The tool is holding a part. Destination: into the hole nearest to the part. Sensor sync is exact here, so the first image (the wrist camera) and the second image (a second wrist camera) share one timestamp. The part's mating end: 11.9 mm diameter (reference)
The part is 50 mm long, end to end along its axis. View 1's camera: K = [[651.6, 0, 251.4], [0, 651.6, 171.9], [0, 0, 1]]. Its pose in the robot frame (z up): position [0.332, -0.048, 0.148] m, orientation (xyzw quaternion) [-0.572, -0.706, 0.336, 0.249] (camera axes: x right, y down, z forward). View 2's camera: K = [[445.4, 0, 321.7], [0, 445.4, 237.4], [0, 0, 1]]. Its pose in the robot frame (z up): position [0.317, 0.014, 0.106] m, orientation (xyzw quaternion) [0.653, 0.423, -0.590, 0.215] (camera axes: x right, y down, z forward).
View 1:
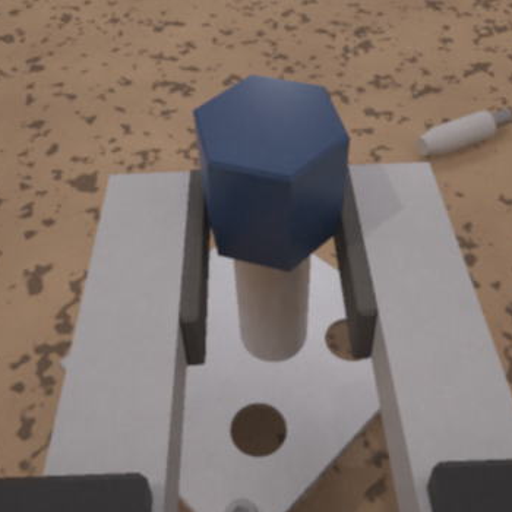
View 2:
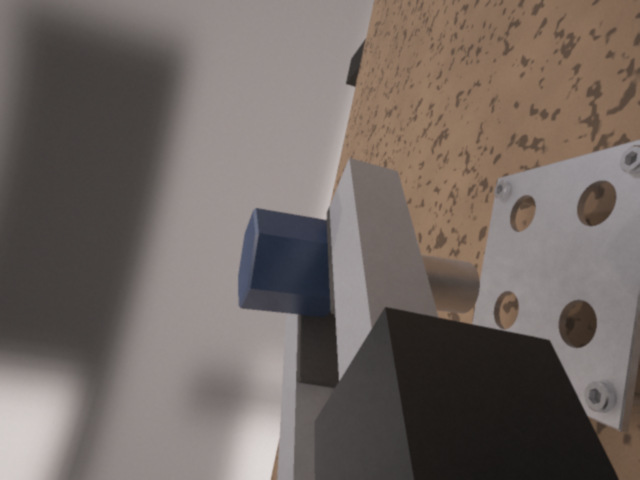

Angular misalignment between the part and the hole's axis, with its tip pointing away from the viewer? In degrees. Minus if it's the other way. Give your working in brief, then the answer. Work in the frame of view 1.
Tip at (273, 331)
50 mm back along its center line: (269, 121)
If it were straight, that would be at (268, 96)
The difference has a component of 23.2 px toward the viewer
At about 4.61 px/mm, that's 23.2 / 4.61 = 5.0 mm
Its back end leans asin(5.0 / 50) = 6° that way, so its tip points away from the viewer
Final answer: 6

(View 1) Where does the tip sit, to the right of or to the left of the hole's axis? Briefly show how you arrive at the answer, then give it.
Tip at (273, 331), hole at (258, 429)
Gap along the axis ≈ 34.1 mm
Pushed straight in, it lands at (275, 428)
Its miss has a component of 17.1 px to the right
Scale that way ≈ 4.72 px/mm
Offset = 17.1 / 4.72 = 3.6 mm
Final answer: Right

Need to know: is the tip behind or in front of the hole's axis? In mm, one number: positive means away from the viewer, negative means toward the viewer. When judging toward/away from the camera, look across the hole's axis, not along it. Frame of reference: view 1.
0.1

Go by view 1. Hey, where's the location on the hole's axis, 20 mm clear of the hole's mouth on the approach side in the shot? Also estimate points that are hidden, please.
(255, 376)

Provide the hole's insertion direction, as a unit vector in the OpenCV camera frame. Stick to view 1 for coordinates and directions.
[0.03, 0.76, 0.65]

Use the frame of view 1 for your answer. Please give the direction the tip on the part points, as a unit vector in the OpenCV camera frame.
[0.03, 0.69, 0.72]

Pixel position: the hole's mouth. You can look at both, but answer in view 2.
(576, 323)

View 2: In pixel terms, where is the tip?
(463, 287)

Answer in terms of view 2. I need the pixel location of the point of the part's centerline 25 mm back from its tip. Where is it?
(363, 273)

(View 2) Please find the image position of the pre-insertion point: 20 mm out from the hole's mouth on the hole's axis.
(507, 309)

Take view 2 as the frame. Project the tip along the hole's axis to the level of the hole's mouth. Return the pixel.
(586, 314)

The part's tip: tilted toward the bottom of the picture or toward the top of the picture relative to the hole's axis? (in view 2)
Up

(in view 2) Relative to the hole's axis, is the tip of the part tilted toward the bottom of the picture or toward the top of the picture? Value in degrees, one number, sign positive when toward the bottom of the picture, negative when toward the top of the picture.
-4

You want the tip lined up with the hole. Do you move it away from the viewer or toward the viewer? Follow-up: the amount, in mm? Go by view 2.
2.3 mm away

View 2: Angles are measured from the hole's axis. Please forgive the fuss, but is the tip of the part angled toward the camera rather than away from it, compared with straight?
No
